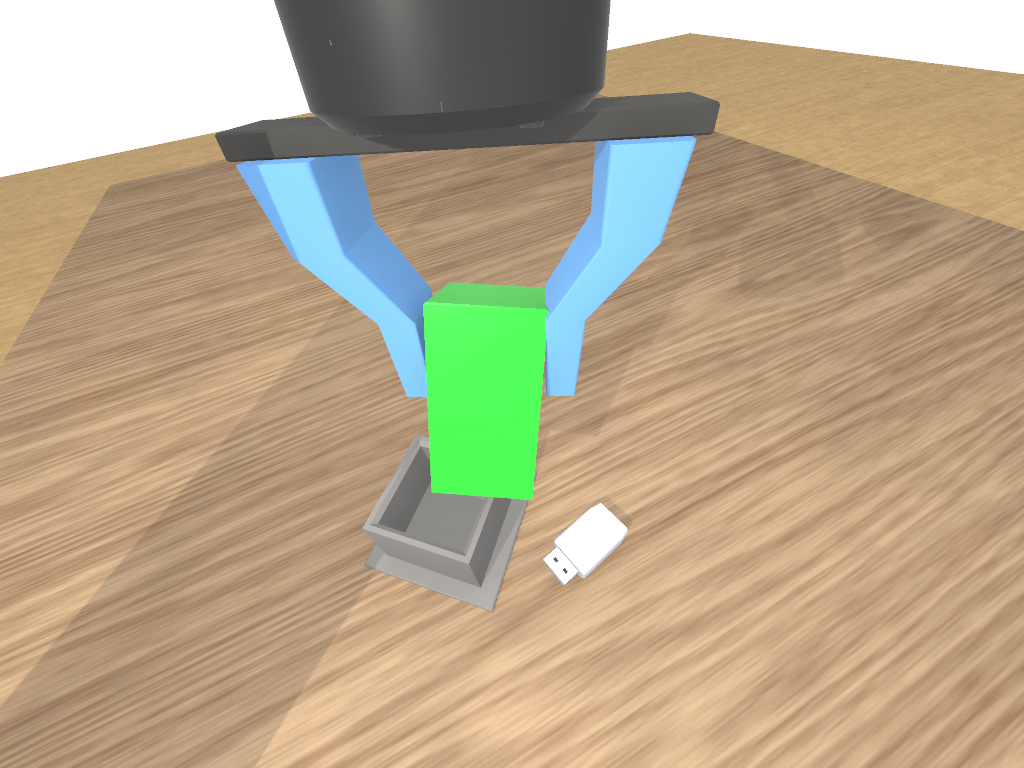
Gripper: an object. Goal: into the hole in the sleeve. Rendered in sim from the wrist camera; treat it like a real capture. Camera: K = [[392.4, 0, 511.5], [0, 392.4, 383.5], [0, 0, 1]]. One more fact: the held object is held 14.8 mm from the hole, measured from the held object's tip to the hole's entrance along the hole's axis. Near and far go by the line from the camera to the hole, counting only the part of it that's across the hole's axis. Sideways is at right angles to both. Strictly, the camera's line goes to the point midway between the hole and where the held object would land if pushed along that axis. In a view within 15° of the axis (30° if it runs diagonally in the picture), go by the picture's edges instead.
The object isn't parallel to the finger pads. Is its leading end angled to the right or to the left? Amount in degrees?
left, 5.0°

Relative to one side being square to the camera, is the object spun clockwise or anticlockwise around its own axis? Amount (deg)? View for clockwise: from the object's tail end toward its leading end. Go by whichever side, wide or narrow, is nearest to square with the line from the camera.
clockwise, 5.6°

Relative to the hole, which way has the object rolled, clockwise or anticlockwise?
anticlockwise

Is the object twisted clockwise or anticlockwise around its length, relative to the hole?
anticlockwise

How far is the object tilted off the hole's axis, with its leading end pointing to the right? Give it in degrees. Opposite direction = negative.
-15.7

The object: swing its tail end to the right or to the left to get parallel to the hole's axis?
left

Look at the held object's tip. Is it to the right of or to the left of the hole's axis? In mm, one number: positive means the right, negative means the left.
+23

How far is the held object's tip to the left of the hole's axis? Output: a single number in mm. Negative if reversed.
-23

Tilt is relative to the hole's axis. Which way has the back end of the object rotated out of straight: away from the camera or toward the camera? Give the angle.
Away from the camera, 20.5°

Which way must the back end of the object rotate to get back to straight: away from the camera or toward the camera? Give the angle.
Toward the camera, 20.5°
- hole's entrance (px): [439, 491]
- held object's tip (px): [487, 467]
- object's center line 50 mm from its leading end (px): [490, 353]
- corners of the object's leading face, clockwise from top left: [452, 440], [531, 446], [530, 500], [433, 492]
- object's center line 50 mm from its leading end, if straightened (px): [467, 388]
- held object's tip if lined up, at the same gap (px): [431, 475]
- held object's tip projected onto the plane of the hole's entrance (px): [491, 484]
